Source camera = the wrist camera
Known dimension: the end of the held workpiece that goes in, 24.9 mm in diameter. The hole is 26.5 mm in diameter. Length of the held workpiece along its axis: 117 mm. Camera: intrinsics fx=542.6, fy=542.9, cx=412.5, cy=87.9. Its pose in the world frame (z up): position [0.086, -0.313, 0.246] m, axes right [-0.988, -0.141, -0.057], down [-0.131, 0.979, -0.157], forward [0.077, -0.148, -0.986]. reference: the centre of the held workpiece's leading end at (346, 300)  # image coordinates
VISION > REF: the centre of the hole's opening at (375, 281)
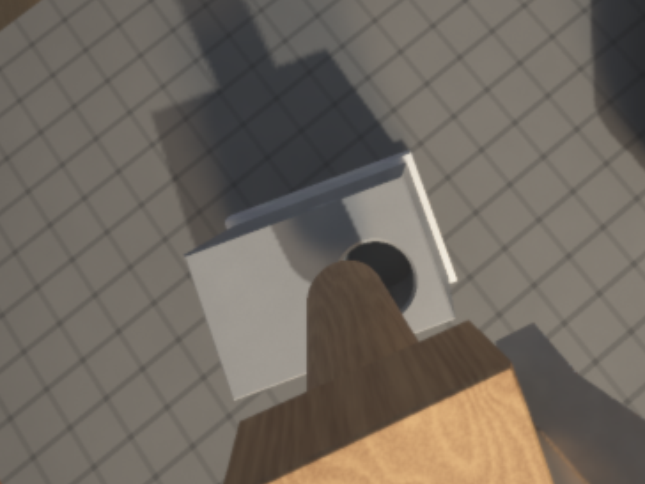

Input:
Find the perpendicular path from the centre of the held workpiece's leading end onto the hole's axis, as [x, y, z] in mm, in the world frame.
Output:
[-7.5, -2.9, -0.1]
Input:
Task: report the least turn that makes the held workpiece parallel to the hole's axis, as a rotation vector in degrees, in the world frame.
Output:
[-6, 11, -1]
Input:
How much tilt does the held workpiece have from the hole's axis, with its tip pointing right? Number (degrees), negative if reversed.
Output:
-10
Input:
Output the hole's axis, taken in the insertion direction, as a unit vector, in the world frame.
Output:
[0.05, -0.10, -0.99]
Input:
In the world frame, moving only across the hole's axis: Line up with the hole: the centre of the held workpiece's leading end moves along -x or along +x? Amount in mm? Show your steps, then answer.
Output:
Move right ≈ 6.8 mm, along [-0.98, 0.20, -0.07]
Move farther from the camera ≈ -4.3 mm, along [0.20, 0.98, -0.09]
x: 6.8 × -0.98 + -4.3 × 0.2 = -7.5 mm
So: 7.5 mm -x
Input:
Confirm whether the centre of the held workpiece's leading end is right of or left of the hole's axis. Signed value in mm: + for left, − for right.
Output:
6.8
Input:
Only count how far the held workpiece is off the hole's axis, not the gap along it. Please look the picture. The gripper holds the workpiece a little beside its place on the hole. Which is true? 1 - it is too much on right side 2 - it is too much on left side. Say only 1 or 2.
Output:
2
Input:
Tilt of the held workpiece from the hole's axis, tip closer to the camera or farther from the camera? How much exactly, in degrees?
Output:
8° farther
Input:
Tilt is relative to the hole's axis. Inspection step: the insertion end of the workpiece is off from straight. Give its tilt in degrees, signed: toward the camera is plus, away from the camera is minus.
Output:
-8°
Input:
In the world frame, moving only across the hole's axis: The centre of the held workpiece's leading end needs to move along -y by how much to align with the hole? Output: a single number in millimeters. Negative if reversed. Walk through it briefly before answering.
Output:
Move right ≈ 6.8 mm, along [-0.98, 0.20, -0.07]
Move farther from the camera ≈ -4.3 mm, along [0.20, 0.98, -0.09]
y: 6.8 × 0.2 + -4.3 × 0.98 = -2.9 mm
So: 2.9
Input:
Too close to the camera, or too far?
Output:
Too far.
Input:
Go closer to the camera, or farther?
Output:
Closer.
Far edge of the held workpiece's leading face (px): (333, 340)
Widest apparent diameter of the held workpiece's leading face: 83 px
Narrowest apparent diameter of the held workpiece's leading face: 77 px
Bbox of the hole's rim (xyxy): [337, 242, 413, 320]
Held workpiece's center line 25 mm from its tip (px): (353, 324)
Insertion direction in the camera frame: [0.02, 0.05, 1.00]
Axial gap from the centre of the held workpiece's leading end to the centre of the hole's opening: 14.6 mm
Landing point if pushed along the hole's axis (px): (352, 286)
